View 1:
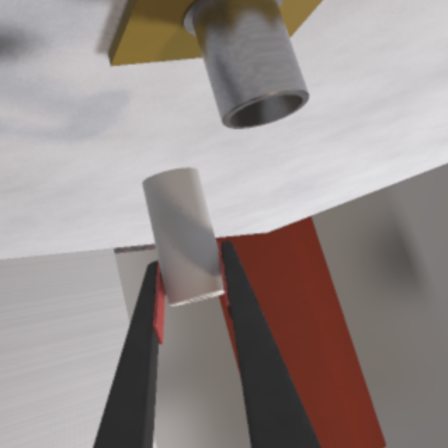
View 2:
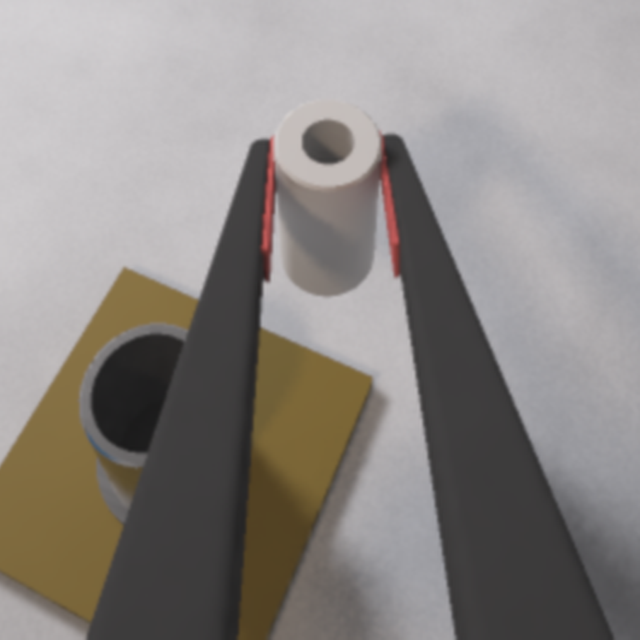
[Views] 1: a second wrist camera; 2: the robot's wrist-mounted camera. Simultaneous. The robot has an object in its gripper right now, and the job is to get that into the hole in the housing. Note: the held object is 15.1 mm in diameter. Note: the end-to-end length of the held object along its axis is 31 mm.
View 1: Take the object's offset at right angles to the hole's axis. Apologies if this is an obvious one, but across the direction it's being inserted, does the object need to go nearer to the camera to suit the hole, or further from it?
nearer
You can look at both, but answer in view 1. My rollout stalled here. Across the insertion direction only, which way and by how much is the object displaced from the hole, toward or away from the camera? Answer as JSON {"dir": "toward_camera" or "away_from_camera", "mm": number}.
{"dir": "away_from_camera", "mm": 20.1}
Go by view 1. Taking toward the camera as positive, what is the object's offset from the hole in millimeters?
-20.1 mm
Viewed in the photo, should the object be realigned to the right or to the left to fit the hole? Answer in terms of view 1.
Right
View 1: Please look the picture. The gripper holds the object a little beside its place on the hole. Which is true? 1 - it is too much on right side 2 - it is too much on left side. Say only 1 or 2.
2
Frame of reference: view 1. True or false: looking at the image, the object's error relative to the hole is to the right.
False
